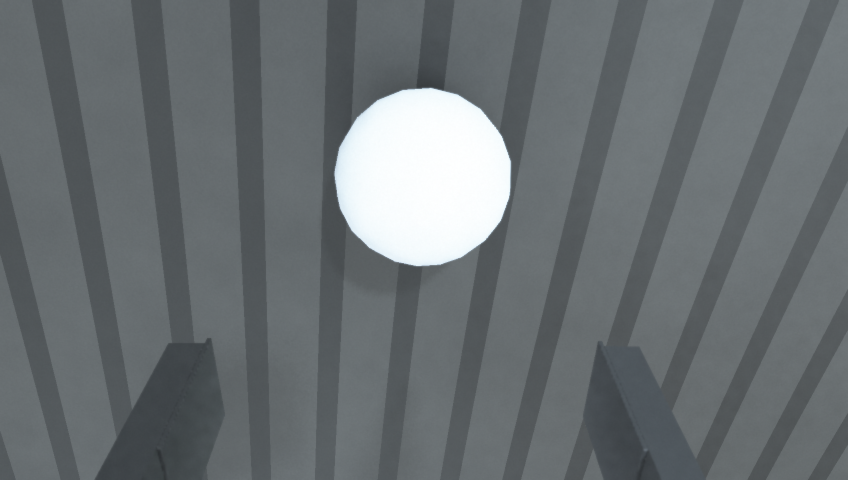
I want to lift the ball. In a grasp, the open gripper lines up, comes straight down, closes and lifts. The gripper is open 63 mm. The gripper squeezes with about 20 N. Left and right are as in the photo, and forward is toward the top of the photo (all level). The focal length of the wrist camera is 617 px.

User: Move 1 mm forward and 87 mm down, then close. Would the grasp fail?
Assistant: No.
